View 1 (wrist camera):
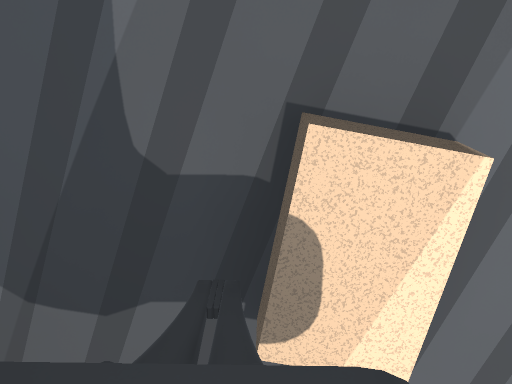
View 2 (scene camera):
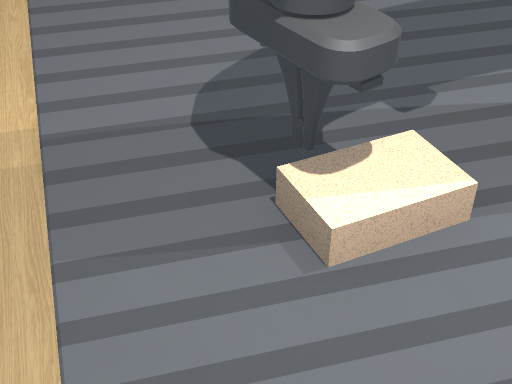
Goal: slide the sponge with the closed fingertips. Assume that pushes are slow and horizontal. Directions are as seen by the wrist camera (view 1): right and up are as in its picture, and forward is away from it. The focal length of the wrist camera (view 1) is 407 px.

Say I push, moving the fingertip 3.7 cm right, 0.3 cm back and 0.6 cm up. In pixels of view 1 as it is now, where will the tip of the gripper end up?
(311, 270)

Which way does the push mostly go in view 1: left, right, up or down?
right

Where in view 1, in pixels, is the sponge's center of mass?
(355, 251)

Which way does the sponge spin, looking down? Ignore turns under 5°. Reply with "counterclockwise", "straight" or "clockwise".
straight

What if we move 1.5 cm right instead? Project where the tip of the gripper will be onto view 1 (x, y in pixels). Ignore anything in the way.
(255, 284)
